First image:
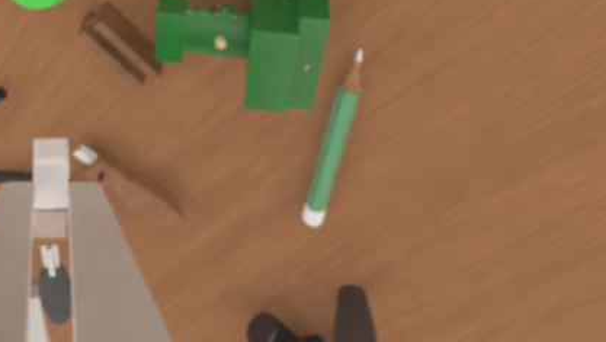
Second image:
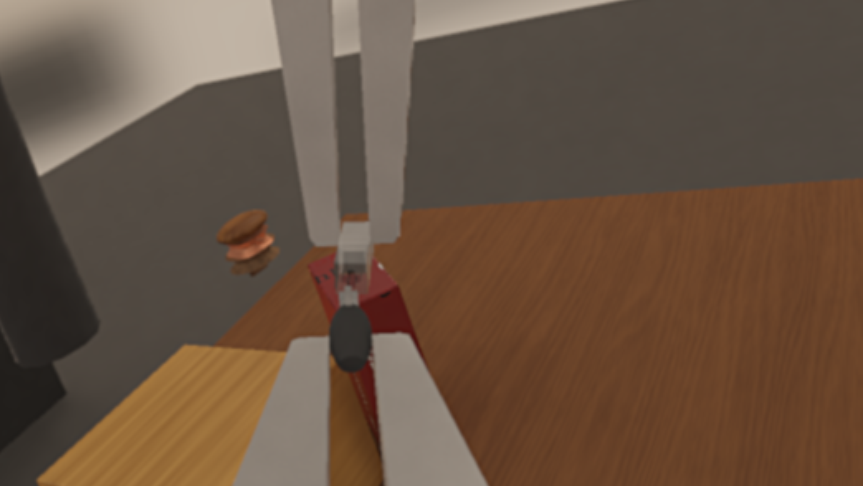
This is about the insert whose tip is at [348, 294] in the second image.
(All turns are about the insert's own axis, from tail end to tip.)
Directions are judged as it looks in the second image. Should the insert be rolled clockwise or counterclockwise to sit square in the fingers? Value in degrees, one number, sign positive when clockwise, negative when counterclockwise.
3

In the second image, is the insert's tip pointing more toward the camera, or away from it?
Away

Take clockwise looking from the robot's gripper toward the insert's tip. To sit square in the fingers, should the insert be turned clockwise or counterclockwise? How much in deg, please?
Clockwise, 3 deg
